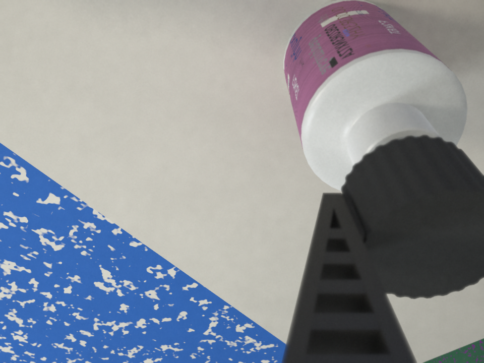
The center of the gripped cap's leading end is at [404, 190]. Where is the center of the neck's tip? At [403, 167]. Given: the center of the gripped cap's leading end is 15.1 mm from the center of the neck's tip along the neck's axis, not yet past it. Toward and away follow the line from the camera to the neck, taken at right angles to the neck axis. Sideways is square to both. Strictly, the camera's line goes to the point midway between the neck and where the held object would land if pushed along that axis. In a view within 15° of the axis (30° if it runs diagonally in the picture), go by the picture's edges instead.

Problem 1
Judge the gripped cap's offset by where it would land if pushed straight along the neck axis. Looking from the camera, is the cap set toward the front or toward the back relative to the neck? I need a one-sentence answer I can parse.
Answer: It is set toward the front.
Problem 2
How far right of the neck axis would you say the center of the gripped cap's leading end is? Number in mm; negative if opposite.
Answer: -3
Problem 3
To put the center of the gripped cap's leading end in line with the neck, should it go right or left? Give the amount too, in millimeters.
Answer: Right, 3 mm
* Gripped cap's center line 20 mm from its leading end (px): [432, 242]
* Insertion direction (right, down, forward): [0.00, -0.59, 0.81]
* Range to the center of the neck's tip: 13.6 cm
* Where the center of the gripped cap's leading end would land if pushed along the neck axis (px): [388, 160]
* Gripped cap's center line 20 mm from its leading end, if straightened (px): [432, 242]
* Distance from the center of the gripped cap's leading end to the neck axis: 6 mm
